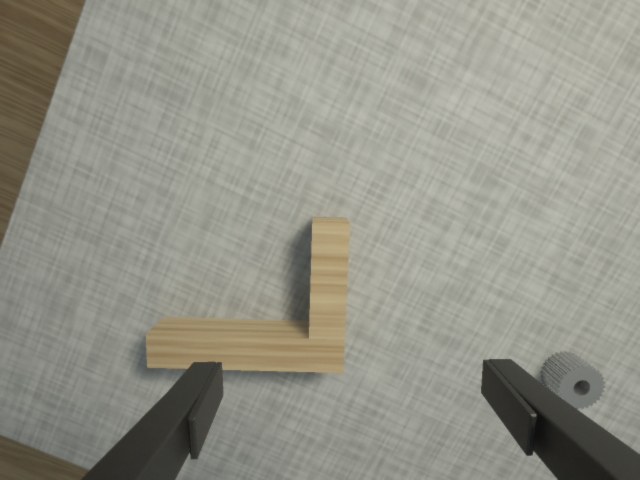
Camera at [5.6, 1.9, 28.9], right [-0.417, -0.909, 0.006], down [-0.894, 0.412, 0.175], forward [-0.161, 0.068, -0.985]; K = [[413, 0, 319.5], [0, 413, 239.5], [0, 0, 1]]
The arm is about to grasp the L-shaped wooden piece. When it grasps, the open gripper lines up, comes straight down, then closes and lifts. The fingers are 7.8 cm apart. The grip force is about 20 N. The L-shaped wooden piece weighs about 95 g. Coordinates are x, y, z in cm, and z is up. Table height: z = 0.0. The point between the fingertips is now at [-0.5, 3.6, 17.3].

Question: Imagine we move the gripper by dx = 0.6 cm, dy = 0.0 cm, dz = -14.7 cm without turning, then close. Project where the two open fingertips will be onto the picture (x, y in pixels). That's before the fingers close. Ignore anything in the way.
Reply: [269, 256] and [389, 255]

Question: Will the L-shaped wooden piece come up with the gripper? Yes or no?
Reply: Yes

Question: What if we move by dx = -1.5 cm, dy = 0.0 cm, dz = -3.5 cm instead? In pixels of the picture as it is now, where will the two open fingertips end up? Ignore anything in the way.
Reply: [260, 365] and [459, 363]

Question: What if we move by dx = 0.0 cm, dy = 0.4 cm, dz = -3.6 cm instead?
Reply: [234, 335] and [435, 333]

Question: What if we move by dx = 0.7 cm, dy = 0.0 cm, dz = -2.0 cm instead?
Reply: [226, 331] and [451, 329]

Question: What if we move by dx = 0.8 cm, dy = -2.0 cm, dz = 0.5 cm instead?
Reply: [270, 335] and [544, 332]

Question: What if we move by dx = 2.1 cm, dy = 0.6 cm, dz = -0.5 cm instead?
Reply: [178, 318] and [432, 316]

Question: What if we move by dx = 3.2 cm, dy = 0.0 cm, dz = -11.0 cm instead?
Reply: [241, 228] and [382, 227]
